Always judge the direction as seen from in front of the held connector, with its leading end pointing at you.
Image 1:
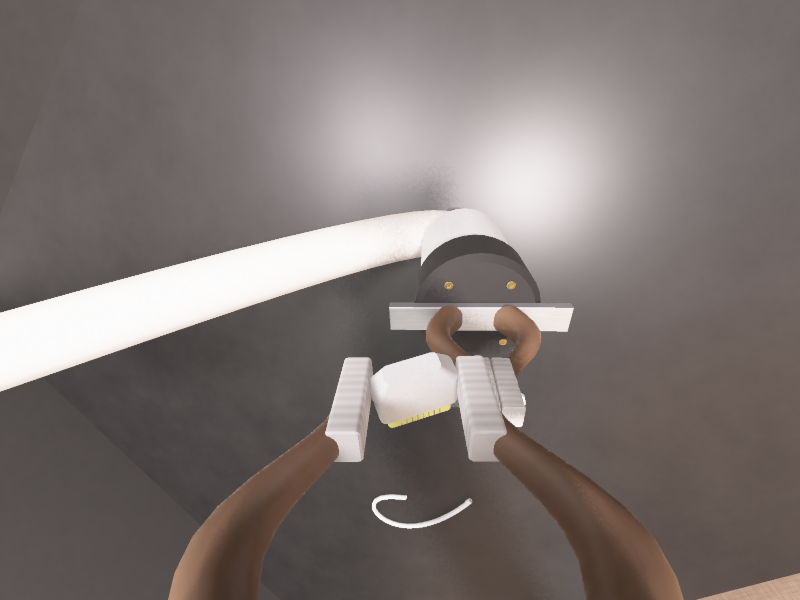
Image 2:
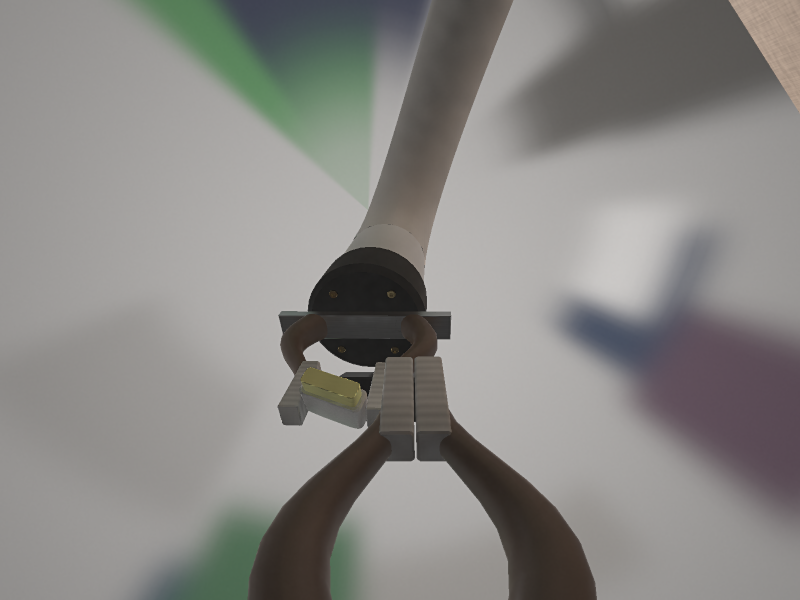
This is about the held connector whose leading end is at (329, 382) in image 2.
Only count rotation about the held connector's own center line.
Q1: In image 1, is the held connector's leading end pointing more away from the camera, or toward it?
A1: Away
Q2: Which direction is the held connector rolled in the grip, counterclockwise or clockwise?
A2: Clockwise
